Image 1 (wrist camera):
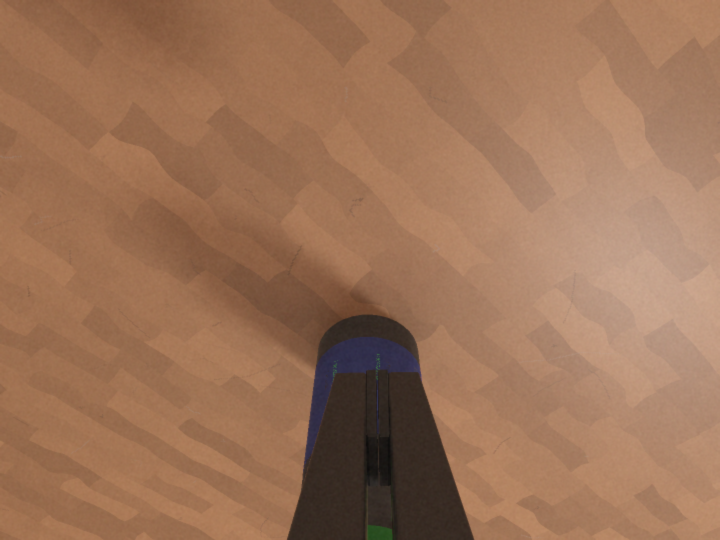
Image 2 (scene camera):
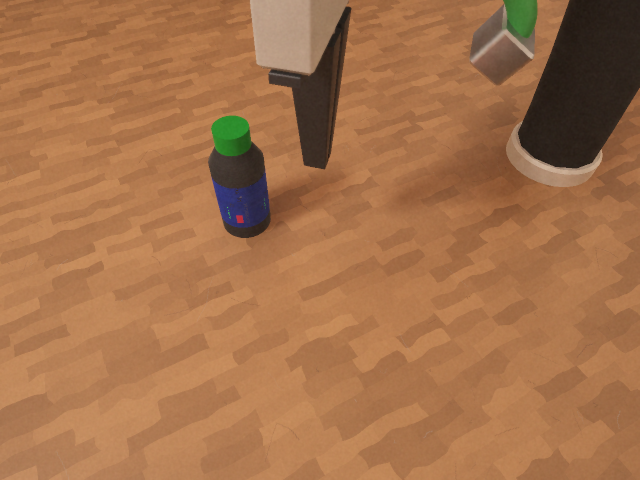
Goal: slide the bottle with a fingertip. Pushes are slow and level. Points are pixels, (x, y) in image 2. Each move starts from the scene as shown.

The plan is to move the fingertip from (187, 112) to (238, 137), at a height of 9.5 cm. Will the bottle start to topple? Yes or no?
Yes

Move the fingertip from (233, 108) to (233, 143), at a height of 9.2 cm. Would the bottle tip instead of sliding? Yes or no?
Yes
